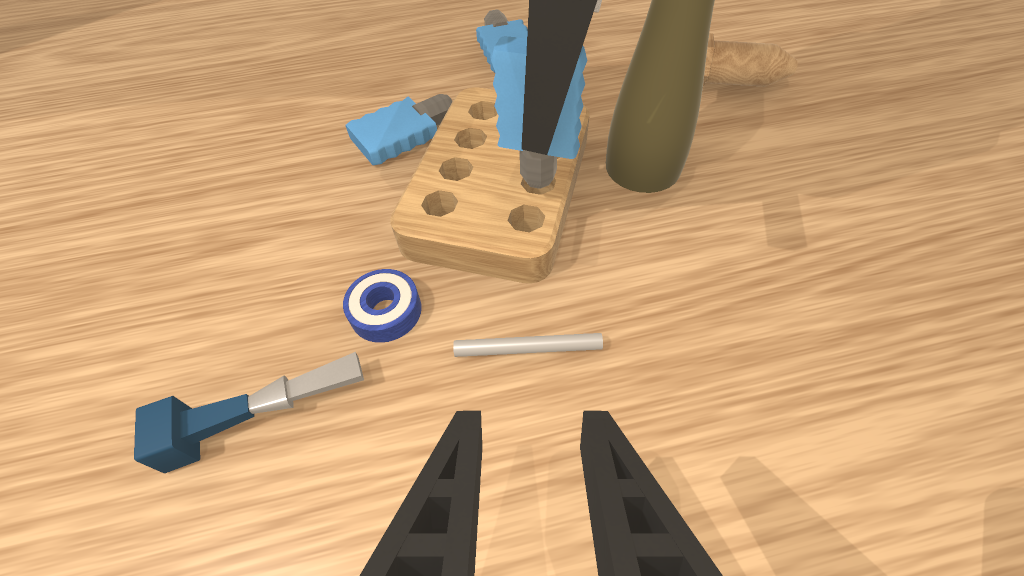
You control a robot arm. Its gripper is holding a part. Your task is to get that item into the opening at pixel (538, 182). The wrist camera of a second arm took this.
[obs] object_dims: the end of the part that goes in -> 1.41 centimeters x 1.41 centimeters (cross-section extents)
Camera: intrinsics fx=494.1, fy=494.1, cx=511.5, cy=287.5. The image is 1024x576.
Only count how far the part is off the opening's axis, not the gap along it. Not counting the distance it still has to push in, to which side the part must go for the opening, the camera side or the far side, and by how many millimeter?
To the far side, 10.0 mm.
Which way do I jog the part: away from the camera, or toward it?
away
